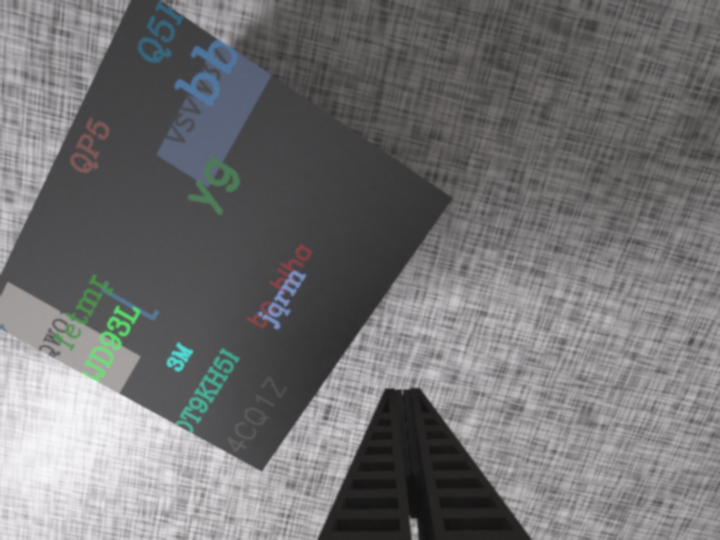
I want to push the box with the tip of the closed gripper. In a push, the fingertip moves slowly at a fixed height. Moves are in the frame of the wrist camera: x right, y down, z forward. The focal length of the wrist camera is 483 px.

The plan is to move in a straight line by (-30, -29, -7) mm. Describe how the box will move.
It slides along with almost no turn.

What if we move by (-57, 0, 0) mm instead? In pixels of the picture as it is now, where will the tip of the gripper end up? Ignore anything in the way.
(202, 409)

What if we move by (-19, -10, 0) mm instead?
(333, 374)
